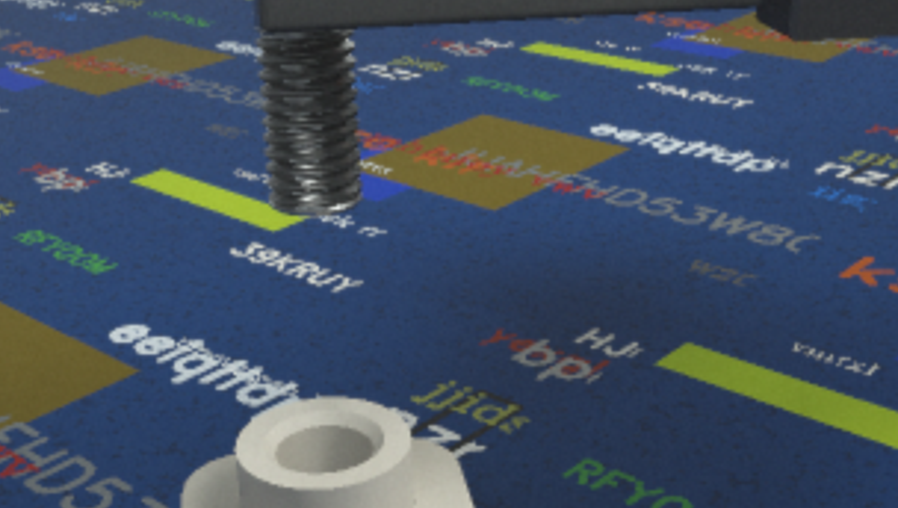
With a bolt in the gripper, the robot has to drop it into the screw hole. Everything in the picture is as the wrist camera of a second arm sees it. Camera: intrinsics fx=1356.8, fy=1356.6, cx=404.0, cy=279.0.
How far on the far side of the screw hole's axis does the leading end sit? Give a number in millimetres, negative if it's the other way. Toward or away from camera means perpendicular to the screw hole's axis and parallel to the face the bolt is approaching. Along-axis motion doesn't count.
4.7
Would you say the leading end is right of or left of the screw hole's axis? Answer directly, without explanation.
Right
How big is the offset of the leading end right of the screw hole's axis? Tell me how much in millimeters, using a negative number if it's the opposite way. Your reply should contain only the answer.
1.6
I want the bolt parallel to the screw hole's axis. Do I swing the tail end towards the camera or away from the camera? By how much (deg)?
3° towards
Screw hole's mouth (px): (323, 440)
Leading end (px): (316, 202)
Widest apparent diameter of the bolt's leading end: 88 px
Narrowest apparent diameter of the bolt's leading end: 27 px
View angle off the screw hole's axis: 59°
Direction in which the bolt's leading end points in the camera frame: [0.04, 0.93, 0.37]
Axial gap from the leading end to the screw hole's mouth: 42.6 mm
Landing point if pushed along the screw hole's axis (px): (331, 426)
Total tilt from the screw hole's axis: 3°
